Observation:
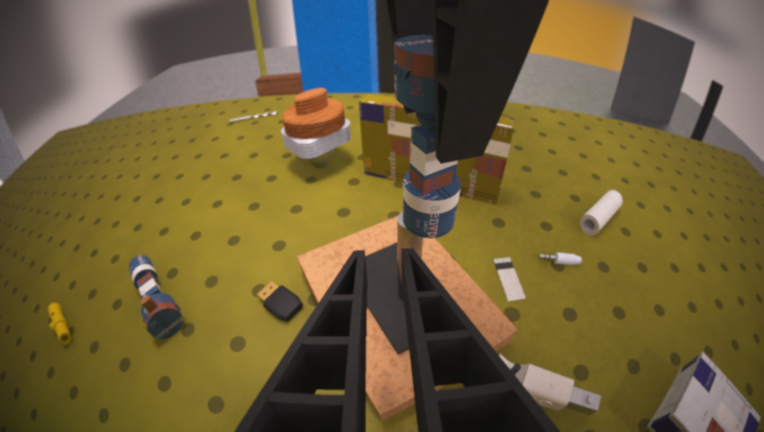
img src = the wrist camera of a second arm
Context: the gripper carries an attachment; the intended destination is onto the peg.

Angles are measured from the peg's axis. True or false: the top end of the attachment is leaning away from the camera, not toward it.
False
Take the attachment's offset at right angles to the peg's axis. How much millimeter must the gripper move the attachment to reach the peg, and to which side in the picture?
7 mm to the left
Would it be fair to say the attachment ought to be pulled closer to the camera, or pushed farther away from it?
pushed
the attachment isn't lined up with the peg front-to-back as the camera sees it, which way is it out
forward, toward the camera
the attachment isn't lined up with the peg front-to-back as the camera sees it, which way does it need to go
back, away from the camera
